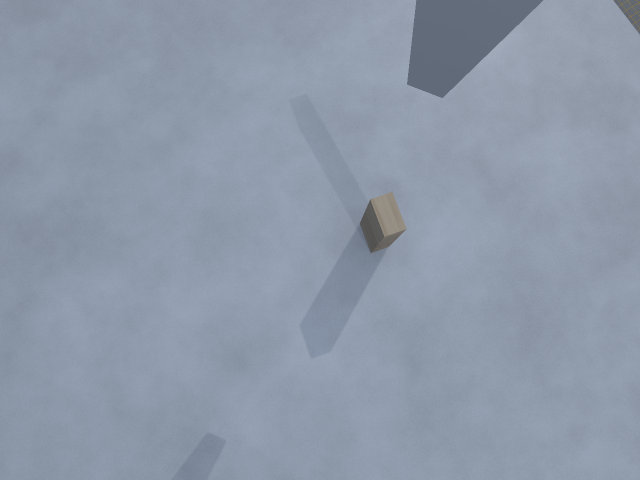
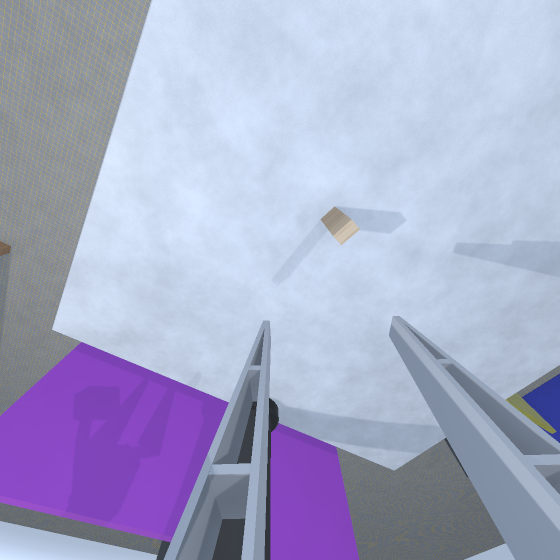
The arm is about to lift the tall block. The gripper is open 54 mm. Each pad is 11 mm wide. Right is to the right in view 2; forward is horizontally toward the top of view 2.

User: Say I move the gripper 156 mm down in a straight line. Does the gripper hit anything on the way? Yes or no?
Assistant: Yes
